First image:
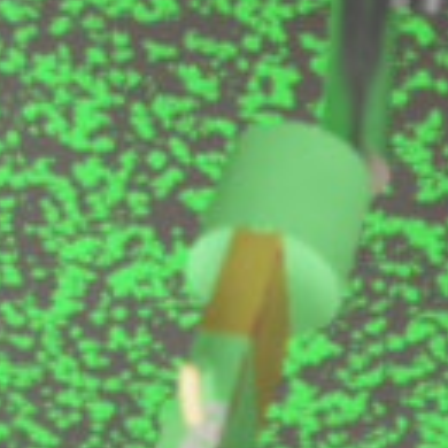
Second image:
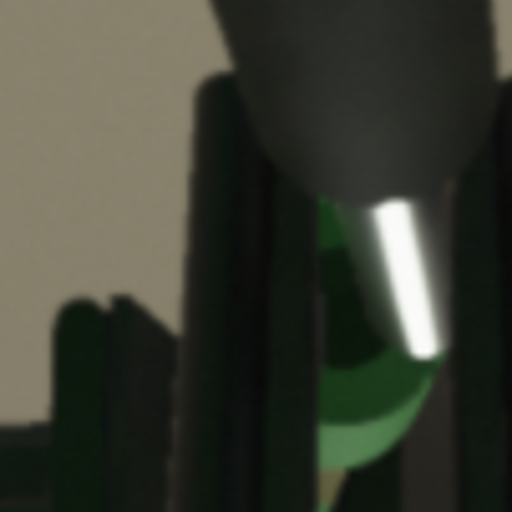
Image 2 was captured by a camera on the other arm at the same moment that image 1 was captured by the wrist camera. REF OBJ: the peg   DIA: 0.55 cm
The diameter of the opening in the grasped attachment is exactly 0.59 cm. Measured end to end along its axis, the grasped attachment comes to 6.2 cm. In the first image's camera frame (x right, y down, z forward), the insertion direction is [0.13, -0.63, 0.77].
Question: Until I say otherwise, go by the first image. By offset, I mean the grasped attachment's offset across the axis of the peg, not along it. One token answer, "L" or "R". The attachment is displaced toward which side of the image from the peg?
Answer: L
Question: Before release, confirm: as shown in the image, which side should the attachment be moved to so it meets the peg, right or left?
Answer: Right
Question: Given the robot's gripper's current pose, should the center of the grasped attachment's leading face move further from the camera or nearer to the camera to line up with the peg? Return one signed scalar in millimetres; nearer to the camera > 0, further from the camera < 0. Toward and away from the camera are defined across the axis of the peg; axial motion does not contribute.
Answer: -0.2
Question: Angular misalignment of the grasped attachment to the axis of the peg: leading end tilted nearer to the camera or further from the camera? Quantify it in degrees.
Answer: 0°
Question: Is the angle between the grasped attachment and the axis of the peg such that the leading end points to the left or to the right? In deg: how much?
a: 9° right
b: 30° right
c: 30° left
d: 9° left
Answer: a
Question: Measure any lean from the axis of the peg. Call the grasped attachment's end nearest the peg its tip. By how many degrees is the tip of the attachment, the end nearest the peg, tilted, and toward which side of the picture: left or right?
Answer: 9° to the right
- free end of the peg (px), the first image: [352, 173]
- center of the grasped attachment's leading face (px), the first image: [299, 174]
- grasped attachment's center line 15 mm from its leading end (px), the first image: [249, 323]
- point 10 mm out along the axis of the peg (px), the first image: [345, 273]
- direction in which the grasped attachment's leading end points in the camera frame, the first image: [0.29, -0.60, 0.74]
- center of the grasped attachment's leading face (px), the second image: [341, 307]
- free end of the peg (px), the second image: [420, 296]
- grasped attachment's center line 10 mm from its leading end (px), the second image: [325, 353]
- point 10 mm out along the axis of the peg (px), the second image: [430, 342]
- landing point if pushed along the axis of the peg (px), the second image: [339, 303]
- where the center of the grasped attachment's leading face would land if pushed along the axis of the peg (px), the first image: [300, 165]
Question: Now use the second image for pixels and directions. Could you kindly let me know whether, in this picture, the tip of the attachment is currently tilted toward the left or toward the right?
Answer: The tip is tilted toward the right.
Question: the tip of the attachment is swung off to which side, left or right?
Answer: right
